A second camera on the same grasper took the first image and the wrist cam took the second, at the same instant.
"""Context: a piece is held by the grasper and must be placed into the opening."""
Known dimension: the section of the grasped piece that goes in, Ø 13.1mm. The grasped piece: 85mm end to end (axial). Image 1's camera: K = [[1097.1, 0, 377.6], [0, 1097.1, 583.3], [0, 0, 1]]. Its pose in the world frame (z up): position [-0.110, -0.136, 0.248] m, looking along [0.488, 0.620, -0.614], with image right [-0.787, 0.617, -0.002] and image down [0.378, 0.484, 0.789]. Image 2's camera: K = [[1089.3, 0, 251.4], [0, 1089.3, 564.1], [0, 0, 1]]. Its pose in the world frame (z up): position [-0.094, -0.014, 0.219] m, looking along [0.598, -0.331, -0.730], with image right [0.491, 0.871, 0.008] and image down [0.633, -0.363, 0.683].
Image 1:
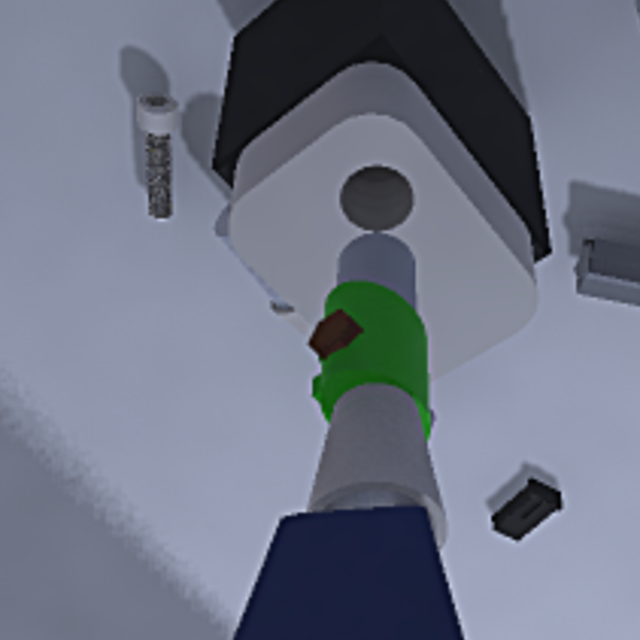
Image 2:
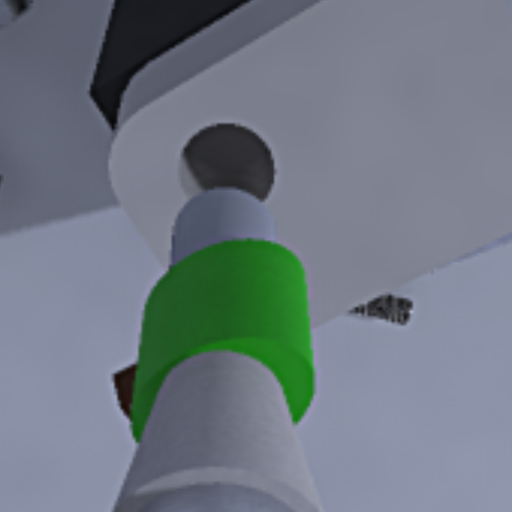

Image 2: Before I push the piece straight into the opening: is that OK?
Yes. It's lined up and straight, so push it straight in.
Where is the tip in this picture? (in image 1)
[376, 264]
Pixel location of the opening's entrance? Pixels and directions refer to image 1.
[376, 199]
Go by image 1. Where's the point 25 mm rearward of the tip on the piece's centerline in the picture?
[376, 362]
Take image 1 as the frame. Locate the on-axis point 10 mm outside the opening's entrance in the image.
[376, 232]
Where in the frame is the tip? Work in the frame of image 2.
[225, 236]
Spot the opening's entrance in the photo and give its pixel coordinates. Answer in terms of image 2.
[226, 171]
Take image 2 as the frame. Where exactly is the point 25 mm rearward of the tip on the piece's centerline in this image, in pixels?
[222, 342]
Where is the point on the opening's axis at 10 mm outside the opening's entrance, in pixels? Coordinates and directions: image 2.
[225, 203]
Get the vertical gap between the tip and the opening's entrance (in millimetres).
19.2
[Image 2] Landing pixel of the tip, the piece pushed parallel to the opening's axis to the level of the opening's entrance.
[226, 171]
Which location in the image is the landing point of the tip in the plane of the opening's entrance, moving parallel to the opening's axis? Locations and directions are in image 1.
[376, 199]
